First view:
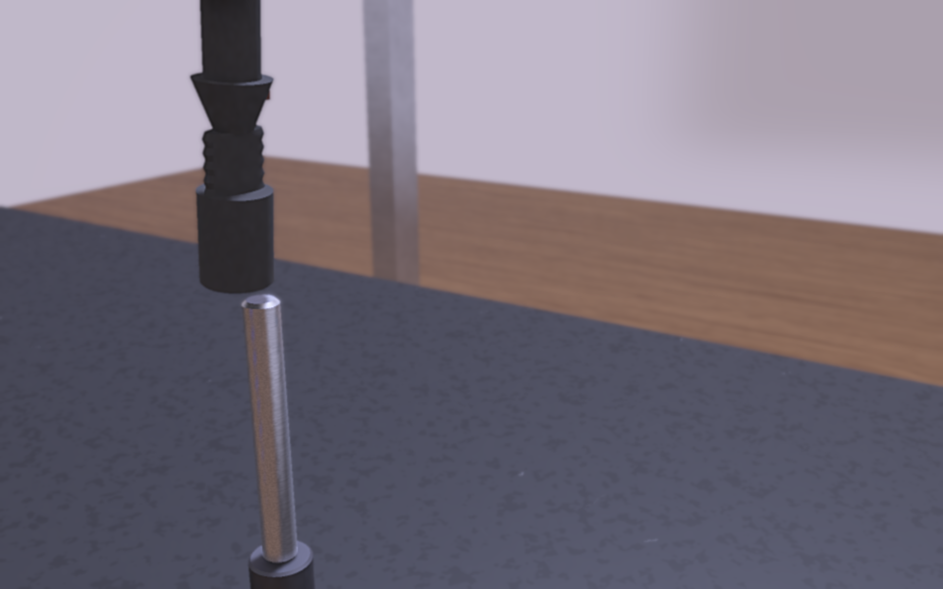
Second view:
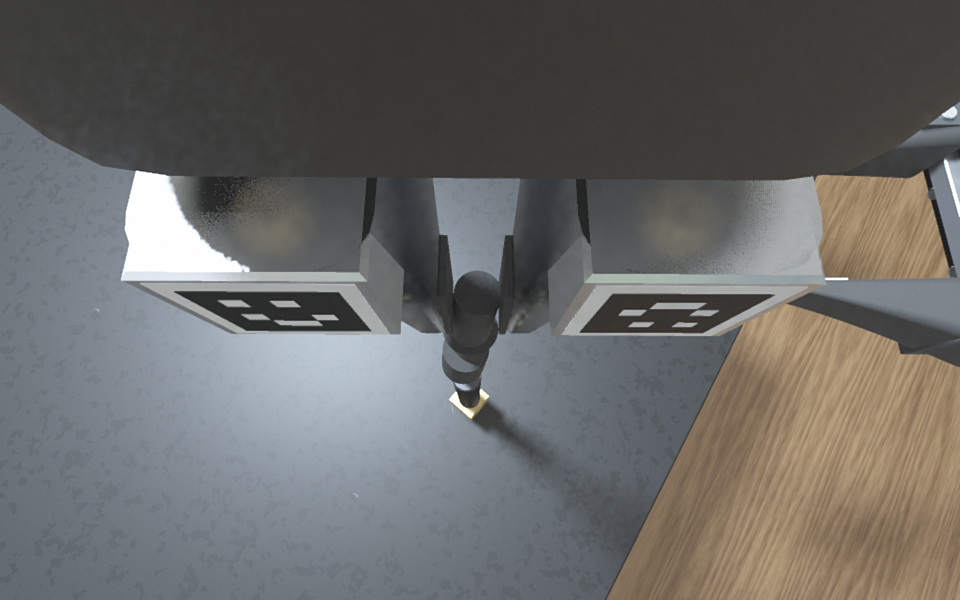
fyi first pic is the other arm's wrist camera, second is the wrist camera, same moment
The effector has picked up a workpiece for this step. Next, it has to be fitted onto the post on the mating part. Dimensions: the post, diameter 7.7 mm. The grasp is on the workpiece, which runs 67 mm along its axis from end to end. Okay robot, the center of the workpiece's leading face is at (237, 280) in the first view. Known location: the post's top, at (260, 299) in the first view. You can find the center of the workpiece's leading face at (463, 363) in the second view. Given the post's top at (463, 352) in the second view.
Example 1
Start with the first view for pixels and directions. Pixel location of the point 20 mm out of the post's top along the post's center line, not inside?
(253, 202)
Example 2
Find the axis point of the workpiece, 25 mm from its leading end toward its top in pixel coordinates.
(234, 160)
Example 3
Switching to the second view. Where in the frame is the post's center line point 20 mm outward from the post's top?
(462, 341)
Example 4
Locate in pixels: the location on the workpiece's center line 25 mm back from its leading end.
(467, 343)
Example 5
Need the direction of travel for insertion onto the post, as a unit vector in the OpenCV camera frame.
[-0.01, 0.29, 0.96]
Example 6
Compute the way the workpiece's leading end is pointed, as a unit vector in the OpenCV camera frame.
[-0.08, 0.36, 0.93]
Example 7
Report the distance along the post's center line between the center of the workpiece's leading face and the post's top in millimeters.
4 mm
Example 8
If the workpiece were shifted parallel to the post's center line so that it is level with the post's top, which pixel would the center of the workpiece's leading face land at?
(463, 365)
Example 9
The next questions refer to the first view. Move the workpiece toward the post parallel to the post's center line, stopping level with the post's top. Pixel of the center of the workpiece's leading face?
(238, 299)
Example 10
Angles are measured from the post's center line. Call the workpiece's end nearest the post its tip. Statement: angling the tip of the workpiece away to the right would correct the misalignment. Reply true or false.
true
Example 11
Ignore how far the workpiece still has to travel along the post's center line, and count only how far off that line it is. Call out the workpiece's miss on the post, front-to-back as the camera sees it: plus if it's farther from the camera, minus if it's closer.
+1 mm
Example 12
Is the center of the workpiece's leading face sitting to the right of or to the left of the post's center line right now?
left
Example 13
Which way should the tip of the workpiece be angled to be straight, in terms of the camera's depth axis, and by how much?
Toward the camera, 5.1°
